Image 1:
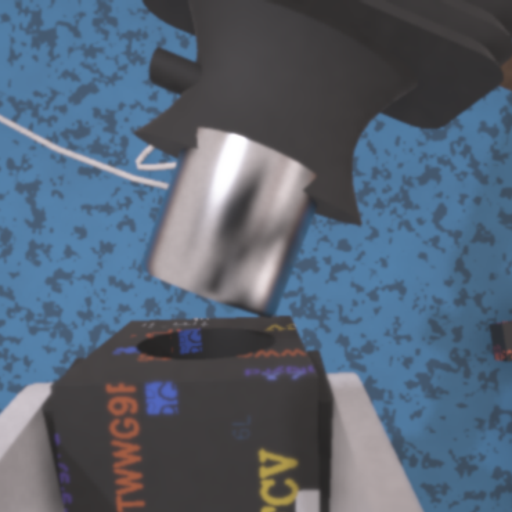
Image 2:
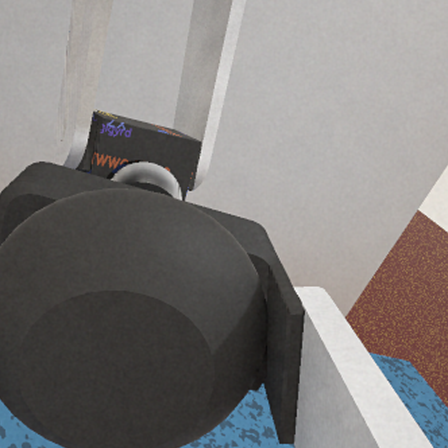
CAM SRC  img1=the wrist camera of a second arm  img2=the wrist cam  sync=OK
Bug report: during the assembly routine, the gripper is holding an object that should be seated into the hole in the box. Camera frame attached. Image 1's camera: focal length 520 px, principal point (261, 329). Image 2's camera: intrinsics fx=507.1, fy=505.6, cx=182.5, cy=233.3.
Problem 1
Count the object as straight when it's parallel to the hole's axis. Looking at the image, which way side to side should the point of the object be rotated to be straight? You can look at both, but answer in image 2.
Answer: Left
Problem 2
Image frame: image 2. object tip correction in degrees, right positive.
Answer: -23.4
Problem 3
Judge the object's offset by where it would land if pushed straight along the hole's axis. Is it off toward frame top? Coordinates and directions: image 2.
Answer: Yes
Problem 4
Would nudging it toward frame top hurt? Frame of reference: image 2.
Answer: Yes
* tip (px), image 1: (207, 293)
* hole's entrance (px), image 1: (207, 341)
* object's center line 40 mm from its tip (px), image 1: (297, 51)
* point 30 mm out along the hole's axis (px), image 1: (197, 154)
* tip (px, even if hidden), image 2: (144, 198)
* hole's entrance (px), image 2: (135, 195)
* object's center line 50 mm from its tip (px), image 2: (133, 270)
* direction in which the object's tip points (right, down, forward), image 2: [-0.02, -0.37, 0.93]
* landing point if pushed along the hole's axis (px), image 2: (134, 190)
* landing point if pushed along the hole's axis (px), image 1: (210, 344)
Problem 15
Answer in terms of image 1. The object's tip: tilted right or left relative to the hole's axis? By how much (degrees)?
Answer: left, 23.2°
